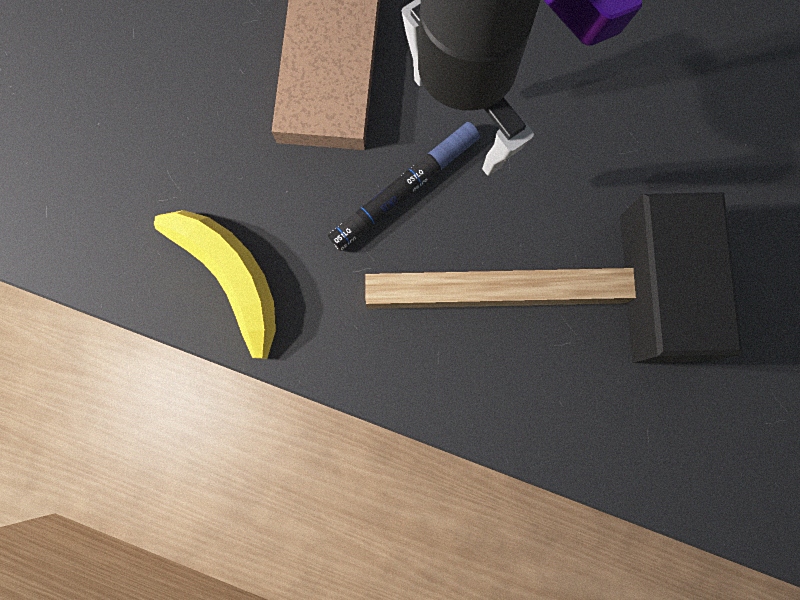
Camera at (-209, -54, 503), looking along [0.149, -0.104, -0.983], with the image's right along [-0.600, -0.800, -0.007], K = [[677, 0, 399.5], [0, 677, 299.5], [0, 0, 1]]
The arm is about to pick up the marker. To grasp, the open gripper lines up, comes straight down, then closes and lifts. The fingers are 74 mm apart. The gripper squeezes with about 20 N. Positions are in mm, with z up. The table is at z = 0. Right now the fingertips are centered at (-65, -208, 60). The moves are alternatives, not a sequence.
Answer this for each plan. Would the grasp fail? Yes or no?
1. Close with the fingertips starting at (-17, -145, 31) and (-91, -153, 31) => Yes
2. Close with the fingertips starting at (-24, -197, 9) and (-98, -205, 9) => No
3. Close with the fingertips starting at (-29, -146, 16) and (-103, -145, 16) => Yes
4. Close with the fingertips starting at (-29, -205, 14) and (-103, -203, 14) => Yes
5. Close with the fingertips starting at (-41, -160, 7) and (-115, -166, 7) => No
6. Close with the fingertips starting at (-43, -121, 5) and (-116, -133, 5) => No
